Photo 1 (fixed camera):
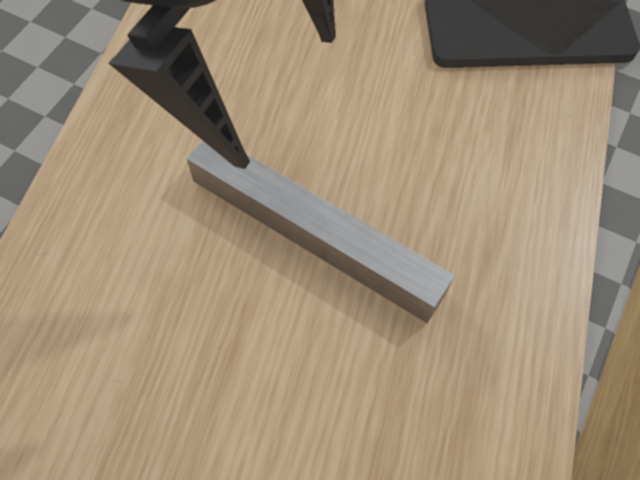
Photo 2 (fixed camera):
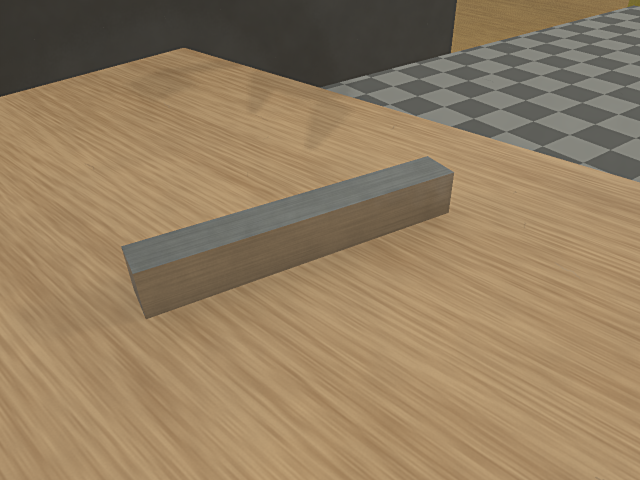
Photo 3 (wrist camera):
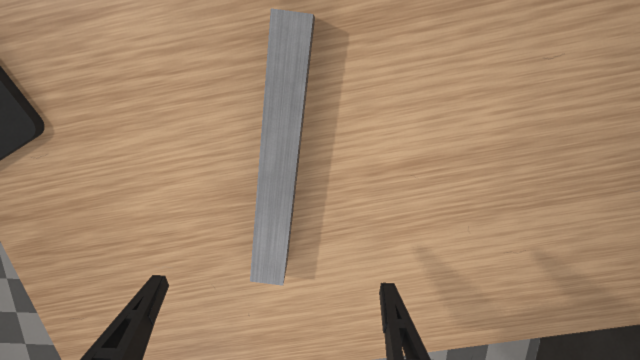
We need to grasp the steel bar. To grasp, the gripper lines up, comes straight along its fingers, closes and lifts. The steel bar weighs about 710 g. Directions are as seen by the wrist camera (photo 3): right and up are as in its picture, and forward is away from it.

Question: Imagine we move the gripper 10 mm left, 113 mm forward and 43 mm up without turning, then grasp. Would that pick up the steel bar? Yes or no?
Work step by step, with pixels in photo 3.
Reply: Open fingertips: (223, 163) and (334, 166)
Their height above the table: 17 mm
Way in: clear.
The fingers overlap it by 9 mm from their tips.
Width at the pads: 22 mm
Once gripped, the pads press on it about 5° from head-on.
Weight: about 710 g
Center of mass: (280, 157)
The pads can hold that.
Answer: Yes
